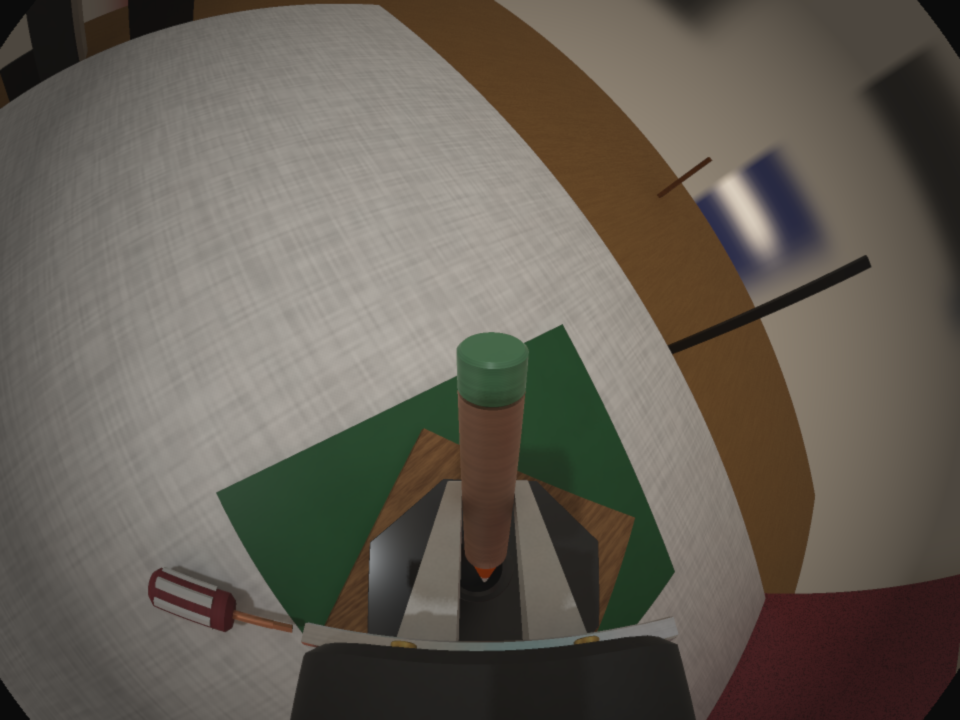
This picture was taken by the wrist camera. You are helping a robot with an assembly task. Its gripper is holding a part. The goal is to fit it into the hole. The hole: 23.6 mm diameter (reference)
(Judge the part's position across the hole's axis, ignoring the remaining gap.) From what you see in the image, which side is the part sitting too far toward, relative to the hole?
The right

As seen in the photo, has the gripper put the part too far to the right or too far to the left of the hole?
It has put it too far to the right.

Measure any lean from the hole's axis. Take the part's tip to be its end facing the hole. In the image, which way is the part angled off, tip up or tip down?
Tip down

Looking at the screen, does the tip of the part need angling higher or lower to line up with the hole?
Higher

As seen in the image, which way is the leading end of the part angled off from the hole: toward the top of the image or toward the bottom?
bottom

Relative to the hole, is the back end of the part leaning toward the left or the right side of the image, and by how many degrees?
Toward the left side, 8 degrees

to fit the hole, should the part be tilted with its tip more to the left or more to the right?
left

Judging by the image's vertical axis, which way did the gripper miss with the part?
Down
